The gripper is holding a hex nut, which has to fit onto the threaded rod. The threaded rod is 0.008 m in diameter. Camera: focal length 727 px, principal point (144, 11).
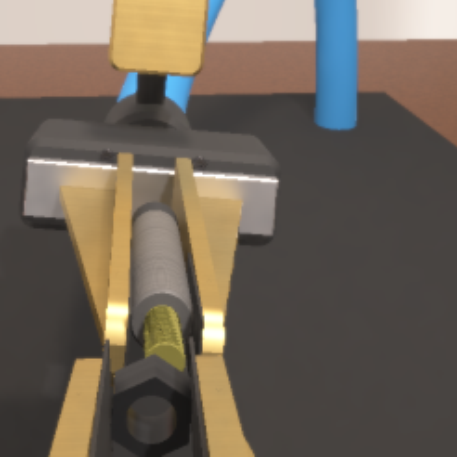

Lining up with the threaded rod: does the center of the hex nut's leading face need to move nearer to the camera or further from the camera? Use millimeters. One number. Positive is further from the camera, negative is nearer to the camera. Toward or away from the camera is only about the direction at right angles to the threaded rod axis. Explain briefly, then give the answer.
Leading end at (150, 393), threaded rod at (165, 363)
Gap along the axis ≈ 14.9 mm
Pushed straight on, it lands at (149, 350)
Its miss has a component of 13.4 px nearer to the camera
Scale that way ≈ 5.16 px/mm
Offset = 13.4 / 5.16 = 2.6 mm
=> 2.6
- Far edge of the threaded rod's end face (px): (166, 382)
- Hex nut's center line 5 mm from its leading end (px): (151, 412)
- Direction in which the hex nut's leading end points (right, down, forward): [-0.01, -0.10, 1.00]
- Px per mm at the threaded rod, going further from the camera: 5.2
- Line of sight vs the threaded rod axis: 27°
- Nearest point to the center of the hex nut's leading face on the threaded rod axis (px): (168, 407)
